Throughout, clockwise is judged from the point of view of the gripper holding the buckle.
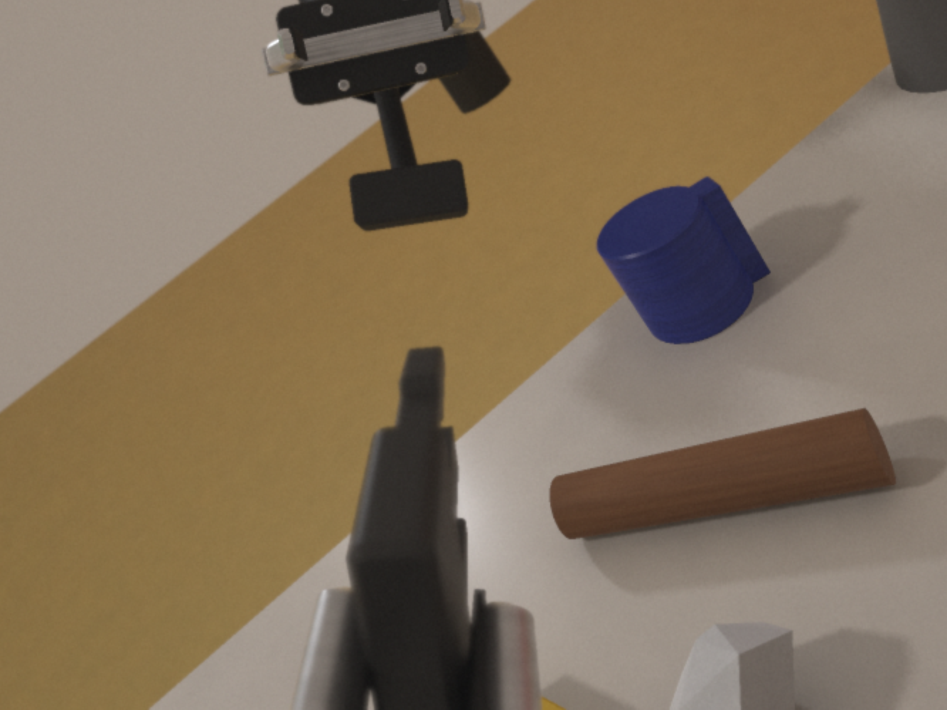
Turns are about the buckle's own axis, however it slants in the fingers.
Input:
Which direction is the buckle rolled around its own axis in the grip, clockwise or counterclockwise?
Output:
Counterclockwise
